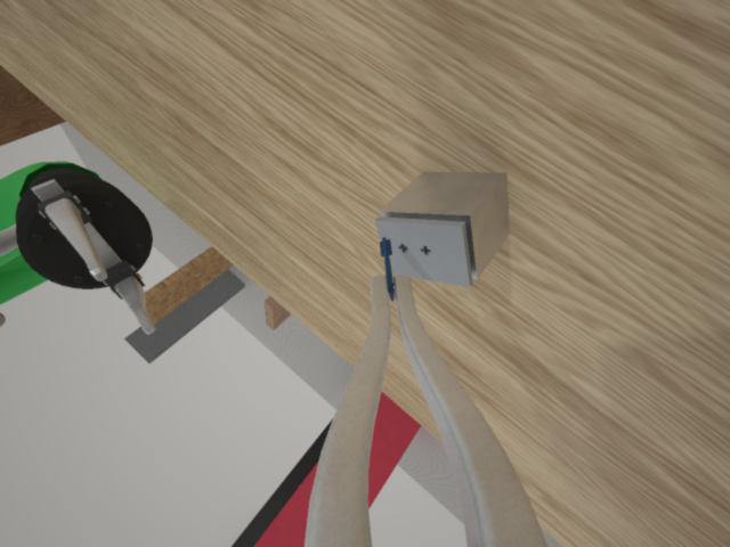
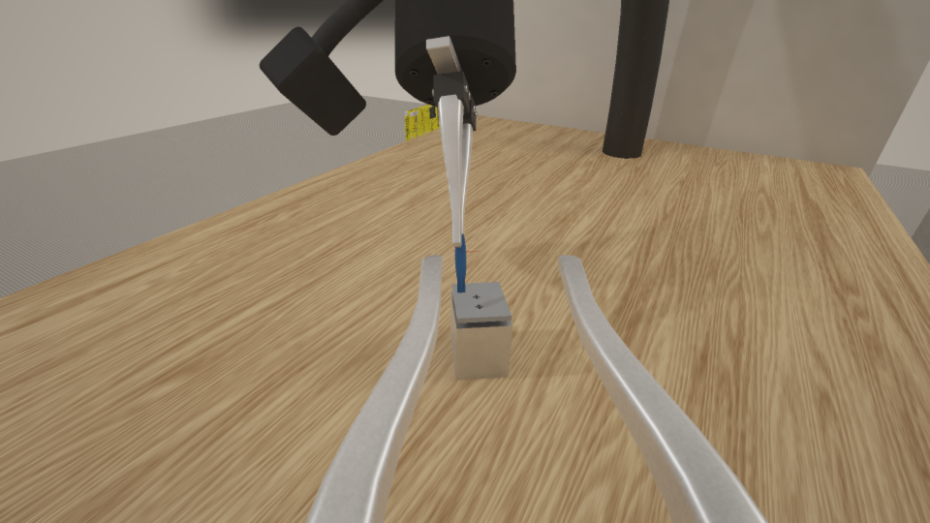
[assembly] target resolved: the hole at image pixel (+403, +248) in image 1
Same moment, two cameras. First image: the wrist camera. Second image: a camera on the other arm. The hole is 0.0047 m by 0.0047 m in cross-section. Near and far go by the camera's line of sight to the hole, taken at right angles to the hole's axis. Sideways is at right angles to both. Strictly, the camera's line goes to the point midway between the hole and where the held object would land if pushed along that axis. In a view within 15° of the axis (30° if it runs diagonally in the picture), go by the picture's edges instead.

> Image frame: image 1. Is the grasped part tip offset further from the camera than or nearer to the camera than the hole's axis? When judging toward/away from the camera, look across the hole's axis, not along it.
nearer

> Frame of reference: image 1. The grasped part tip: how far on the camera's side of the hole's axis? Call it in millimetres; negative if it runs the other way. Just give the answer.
7.2

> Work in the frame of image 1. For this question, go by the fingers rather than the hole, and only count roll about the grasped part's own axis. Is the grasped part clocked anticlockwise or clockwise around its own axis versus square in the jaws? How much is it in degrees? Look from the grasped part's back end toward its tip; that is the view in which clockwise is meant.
Hard to tell from this view: somewhere between 5.0 degrees anticlockwise and 40.0 degrees anticlockwise. I'd look again from closer, or from another side.

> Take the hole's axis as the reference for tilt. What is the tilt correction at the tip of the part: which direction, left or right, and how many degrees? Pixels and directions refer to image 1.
Right, 25.1°

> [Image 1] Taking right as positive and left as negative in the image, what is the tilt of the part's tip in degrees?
-25.1°

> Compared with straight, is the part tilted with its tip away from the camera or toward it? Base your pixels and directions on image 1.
It's tilted with its tip away from the camera.

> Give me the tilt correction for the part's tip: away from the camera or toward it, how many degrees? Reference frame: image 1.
Toward the camera, 24.4°

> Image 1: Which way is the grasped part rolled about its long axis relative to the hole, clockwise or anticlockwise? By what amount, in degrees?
Unclear from this view: somewhere between 14.0 degrees clockwise and 21.0 degrees anticlockwise. I'd look again from closer, or from another side.

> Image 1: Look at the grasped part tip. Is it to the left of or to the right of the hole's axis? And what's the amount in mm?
left, 7.7 mm

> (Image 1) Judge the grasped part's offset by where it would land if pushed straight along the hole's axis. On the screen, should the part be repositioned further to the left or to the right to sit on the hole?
It should be repositioned further to the right.
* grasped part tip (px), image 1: (385, 241)
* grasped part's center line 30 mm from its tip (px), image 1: (390, 288)
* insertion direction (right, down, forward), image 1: [0.55, -0.63, 0.55]
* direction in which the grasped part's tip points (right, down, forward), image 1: [0.00, -0.64, 0.77]
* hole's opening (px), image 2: (479, 306)
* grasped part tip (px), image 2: (461, 292)
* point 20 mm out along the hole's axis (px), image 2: (480, 276)
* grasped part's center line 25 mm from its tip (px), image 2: (460, 249)
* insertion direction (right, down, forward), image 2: [-0.01, 0.90, 0.44]
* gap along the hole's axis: 10.2 mm
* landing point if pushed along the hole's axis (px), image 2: (461, 307)
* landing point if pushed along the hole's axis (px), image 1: (397, 228)
